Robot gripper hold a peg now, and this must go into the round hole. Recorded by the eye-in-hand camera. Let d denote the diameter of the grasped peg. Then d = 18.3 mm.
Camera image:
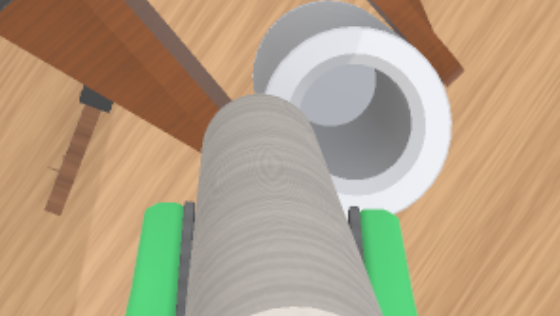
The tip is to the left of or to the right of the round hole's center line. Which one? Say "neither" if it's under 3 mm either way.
Left

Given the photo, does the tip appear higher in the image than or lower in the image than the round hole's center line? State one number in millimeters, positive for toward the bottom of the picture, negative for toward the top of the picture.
+3.5

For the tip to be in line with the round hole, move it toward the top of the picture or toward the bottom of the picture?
Up

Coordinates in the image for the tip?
[259, 152]

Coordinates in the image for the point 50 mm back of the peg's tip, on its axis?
[271, 243]

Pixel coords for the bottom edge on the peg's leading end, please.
[259, 212]

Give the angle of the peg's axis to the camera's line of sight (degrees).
12°

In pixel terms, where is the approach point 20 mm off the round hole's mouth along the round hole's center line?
[370, 149]

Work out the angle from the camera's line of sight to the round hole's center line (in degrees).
12°

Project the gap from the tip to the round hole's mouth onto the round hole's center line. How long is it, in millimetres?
Unclear when looking along the axis: probably 0 to 14 mm. A look from the side would help.

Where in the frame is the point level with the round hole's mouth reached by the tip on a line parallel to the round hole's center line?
[258, 146]
